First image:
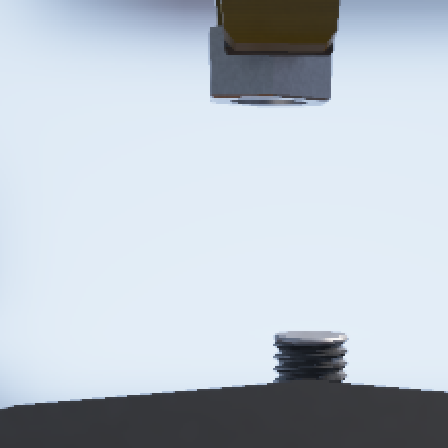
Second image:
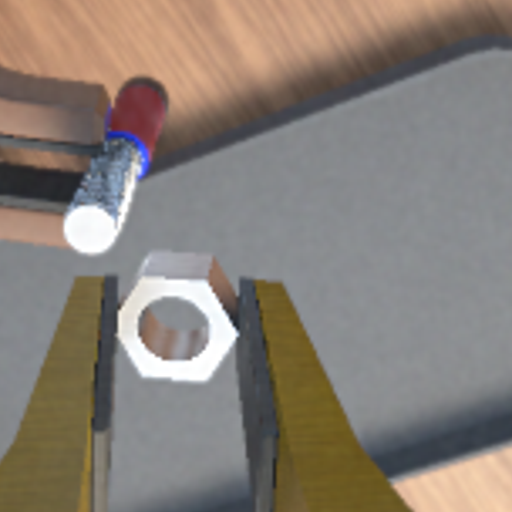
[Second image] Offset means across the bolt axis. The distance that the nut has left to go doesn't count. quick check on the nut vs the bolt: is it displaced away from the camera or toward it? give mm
toward the camera, 9.2 mm
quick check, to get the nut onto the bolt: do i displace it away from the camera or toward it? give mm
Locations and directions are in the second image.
away from the camera, 9.2 mm
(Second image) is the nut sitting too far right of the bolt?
yes
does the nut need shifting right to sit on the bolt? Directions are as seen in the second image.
no
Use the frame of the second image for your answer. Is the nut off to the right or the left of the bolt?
It's off to the right.
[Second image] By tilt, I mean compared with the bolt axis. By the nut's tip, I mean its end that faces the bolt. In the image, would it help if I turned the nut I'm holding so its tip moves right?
No
